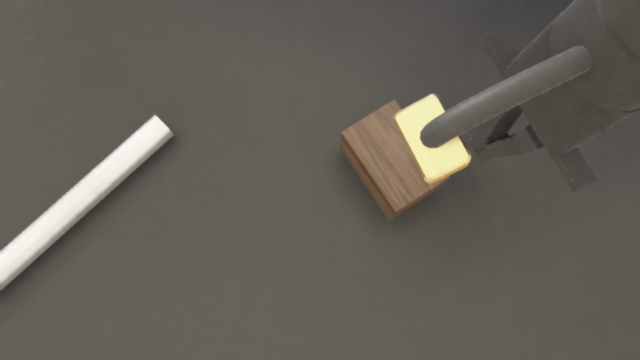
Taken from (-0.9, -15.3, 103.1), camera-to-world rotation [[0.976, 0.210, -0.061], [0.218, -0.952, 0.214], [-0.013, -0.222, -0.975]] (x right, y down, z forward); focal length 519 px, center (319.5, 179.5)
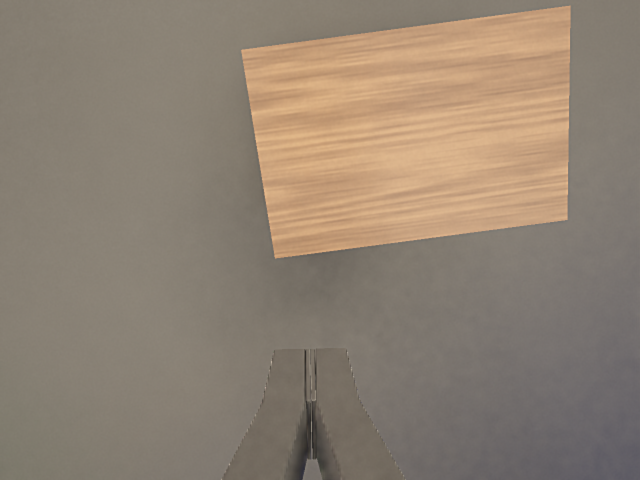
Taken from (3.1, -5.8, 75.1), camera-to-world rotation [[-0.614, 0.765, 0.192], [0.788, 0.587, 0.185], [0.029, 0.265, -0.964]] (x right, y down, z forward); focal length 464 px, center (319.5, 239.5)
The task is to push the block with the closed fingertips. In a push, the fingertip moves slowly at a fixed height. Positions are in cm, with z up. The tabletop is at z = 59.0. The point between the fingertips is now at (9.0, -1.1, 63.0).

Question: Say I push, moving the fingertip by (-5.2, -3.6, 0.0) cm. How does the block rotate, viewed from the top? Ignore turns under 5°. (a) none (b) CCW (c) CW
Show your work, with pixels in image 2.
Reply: The push goes from (310, 377) to (322, 162).
In image 2, it goes mostly up.
The center of mass is at (396, 135). Projected to the push's height, it's at (409, 138).
The push's line passes left of the center of mass.
Pushing up, left of the center of mass, turns it clockwise.
Answer: c
